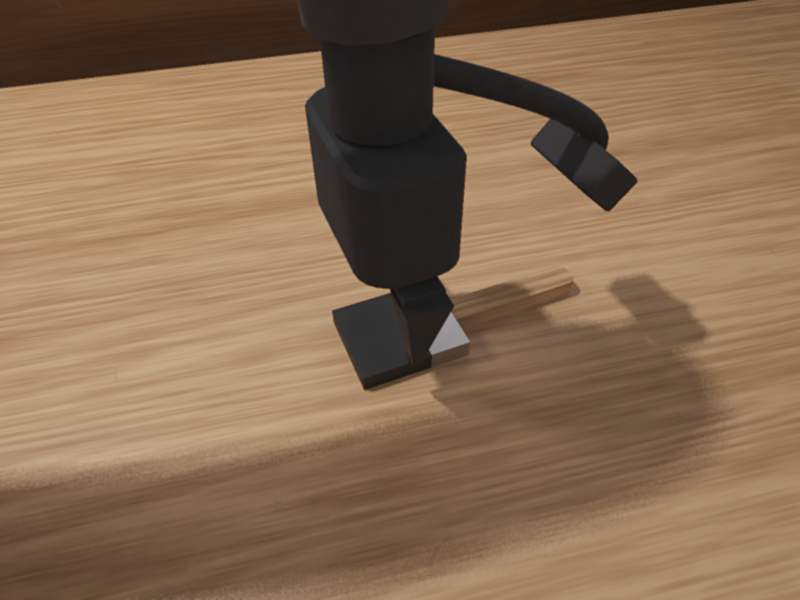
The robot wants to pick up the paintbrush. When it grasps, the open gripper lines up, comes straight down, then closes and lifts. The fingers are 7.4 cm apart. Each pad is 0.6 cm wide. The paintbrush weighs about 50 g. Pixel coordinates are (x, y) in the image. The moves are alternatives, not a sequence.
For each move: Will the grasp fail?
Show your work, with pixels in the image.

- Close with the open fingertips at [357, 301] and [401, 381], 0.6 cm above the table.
Way in: clear.
The fingers overlap it by 0.6 cm from their tips.
Width at the pads: 6.0 cm
Once gripped, the pads press on it head-on.
Weight: about 50 g
Center of mass: [437, 319], 4.2 cm horizontally from the middle of where it's gripped
The pads can hold that.
Answer: No

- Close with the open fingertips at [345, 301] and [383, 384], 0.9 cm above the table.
Way in: clear.
The fingers overlap it by 0.3 cm from their tips.
Width at the pads: 6.0 cm
Once gripped, the pads press on it head-on.
Weight: about 50 g
Center of mass: [437, 319], 5.2 cm horizontally from the middle of where it's gripped
The pads can hold that.
Answer: No

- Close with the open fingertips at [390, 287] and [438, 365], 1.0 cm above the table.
Way in: clear.
The fingers overlap it by 0.3 cm from their tips.
Width at the pads: 6.0 cm
Once gripped, the pads press on it head-on.
Weight: about 50 g
Center of mass: [437, 319], 1.8 cm horizontally from the middle of where it's gripped
The pads can hold that.
Answer: No

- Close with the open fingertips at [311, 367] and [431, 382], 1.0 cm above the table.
Way in: clear.
The fingers overlap it by 0.2 cm from their tips.
They meet a corner or a slope.
That's too steep for friction to hold.
Answer: Yes

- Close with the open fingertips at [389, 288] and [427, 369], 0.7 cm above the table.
Way in: clear.
The fingers overlap it by 0.6 cm from their tips.
Width at the pads: 6.0 cm
Once gripped, the pads press on it head-on.
Weight: about 50 g
Center of mass: [437, 319], 2.1 cm horizontally from the middle of where it's gripped
The pads can hold that.
Answer: No

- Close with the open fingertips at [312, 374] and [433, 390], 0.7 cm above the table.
Way in: clear.
The fingers overlap it by 0.5 cm from their tips.
They meet a corner or a slope.
That's too steep for friction to hold.
Answer: Yes

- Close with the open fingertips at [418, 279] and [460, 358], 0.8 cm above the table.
Way in: clear.
The fingers overlap it by 0.5 cm from their tips.
Width at the pads: 6.0 cm
Once gripped, the pads press on it head-on.
Weight: about 50 g
Center of mass: [437, 319], 0.2 cm horizontally from the middle of where it's gripped
The pads can hold that.
Answer: No

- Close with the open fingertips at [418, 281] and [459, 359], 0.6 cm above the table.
Way in: clear.
The fingers overlap it by 0.7 cm from their tips.
Width at the pads: 6.0 cm
Once gripped, the pads press on it head-on.
Weight: about 50 g
Center of mass: [437, 319], 0.2 cm horizontally from the middle of where it's gripped
The pads can hold that.
Answer: No
